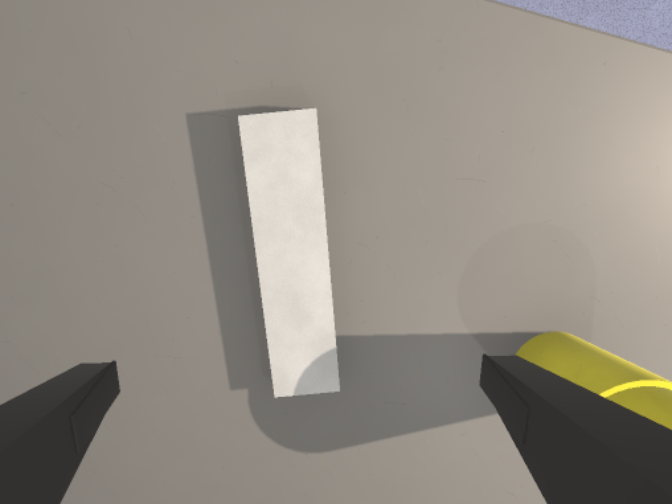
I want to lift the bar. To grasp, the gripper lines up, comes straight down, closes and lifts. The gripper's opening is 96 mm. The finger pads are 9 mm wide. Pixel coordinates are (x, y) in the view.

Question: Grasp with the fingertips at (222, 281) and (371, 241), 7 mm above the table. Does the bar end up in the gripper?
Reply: Yes
